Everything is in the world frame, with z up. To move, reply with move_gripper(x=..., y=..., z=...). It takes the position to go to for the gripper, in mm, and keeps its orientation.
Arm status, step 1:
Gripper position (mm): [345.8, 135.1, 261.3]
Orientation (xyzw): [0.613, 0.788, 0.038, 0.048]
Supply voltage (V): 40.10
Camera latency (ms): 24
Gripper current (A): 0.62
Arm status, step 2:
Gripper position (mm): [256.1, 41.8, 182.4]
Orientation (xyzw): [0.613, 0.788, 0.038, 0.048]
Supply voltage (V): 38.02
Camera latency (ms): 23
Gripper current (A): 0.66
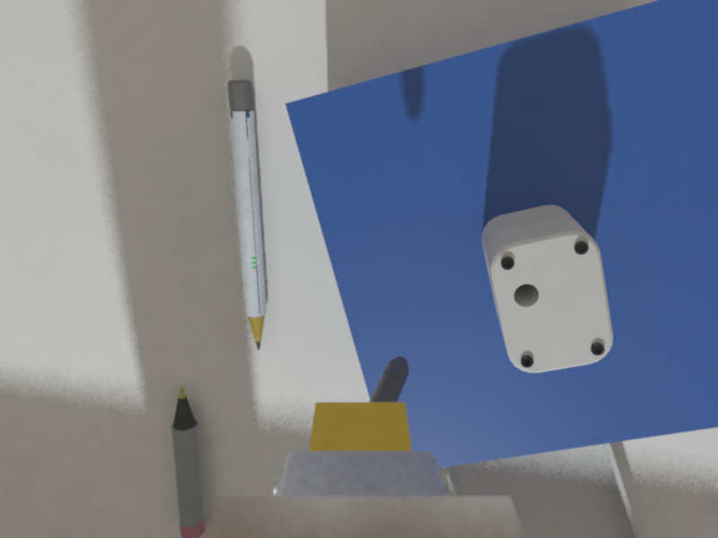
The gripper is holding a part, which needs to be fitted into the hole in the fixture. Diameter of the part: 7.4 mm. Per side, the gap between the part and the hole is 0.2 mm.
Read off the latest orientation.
[0.613, 0.788, 0.038, 0.048]

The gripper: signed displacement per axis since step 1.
[-89.7, -93.3, -78.9]
